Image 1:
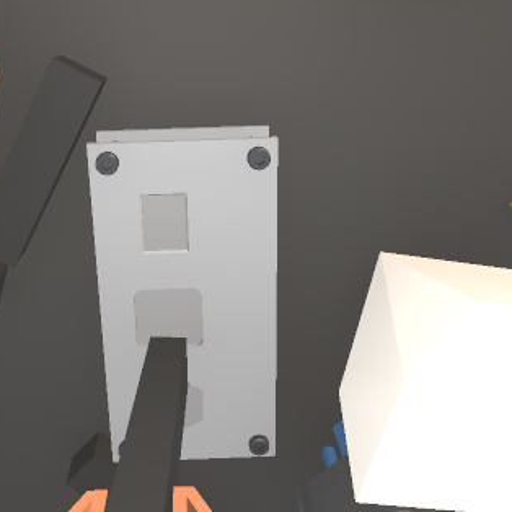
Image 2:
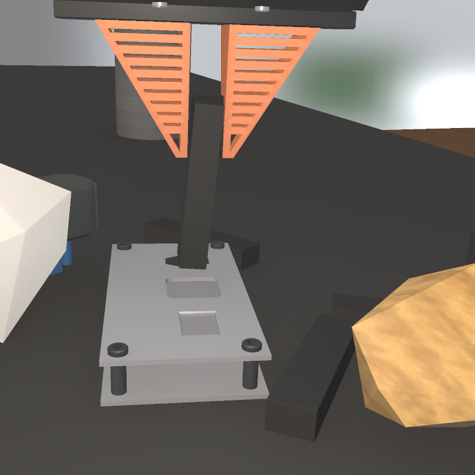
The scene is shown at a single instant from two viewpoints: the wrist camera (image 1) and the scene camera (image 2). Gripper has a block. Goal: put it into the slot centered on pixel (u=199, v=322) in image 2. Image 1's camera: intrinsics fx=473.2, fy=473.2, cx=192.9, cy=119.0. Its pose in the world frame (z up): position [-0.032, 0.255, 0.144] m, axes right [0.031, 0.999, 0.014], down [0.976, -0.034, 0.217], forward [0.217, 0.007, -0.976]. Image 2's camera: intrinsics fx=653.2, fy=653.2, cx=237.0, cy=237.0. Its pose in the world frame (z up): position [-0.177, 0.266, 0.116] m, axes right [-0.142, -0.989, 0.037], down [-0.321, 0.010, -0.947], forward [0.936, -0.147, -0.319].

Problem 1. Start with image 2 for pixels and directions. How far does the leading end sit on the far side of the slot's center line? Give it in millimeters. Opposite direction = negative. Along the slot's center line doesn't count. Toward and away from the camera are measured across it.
39.2
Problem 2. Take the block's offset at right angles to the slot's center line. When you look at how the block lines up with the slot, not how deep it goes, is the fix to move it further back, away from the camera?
No
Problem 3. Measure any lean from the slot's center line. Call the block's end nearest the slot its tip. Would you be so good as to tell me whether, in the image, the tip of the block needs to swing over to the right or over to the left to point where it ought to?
It needs to swing 5° over to the right.
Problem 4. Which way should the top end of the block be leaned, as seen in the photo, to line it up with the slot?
Left
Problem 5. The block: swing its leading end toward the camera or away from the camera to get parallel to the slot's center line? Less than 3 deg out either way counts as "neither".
toward
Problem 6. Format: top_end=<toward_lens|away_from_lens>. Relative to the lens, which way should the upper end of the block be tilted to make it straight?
top_end=away_from_lens
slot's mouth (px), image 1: (164, 224)
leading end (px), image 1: (169, 361)
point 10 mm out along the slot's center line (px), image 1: (162, 240)
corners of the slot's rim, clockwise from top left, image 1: (141, 196), (184, 195), (187, 250), (144, 252)
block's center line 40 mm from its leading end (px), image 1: (147, 485)
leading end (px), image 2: (191, 260)
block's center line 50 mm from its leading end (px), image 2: (204, 138)
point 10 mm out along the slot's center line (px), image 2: (200, 296)
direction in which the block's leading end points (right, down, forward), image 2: [-0.12, 0.92, 0.38]
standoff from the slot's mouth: 8.1 mm
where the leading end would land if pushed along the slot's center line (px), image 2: (190, 279)
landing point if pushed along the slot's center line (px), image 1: (170, 342)
